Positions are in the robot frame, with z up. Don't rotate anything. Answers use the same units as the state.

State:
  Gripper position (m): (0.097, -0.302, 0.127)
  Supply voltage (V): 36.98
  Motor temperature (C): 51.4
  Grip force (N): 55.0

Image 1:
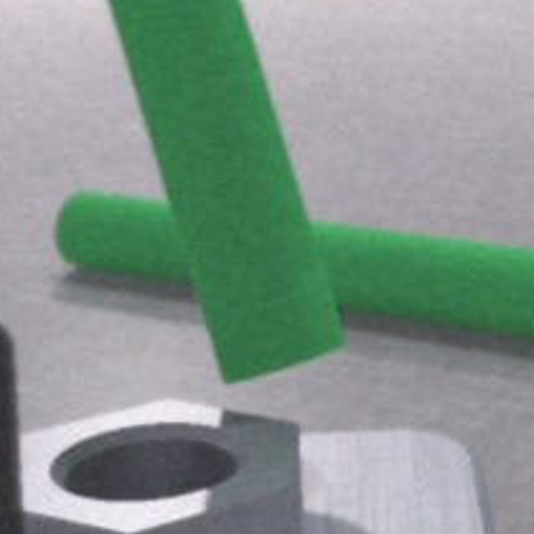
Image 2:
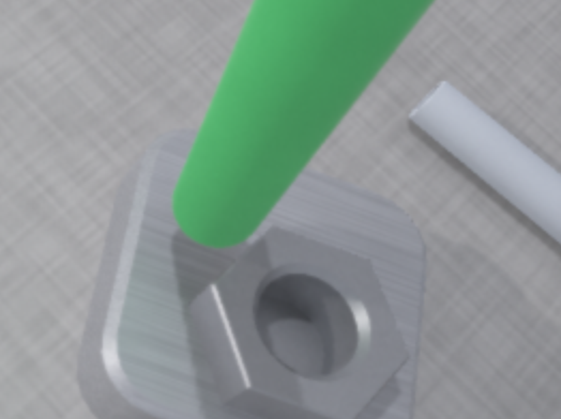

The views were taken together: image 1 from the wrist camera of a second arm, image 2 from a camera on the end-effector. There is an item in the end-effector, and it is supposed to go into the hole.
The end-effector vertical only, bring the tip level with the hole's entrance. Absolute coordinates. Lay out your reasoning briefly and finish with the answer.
Now at (0.097, -0.302, 0.127)
Move by (0.000, 0.000, -0.003)
x: 0.097 + 0.000 = 0.097
y: -0.302 + 0.000 = -0.302
z: 0.127 - 0.003 = 0.124
Answer: (0.097, -0.302, 0.124)
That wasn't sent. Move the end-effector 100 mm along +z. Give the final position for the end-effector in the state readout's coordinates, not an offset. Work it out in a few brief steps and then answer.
Now at (0.097, -0.302, 0.127)
Move by (0.000, 0.000, 0.100)
x: 0.097 + 0.000 = 0.097
y: -0.302 + 0.000 = -0.302
z: 0.127 + 0.100 = 0.227
Answer: (0.097, -0.302, 0.227)
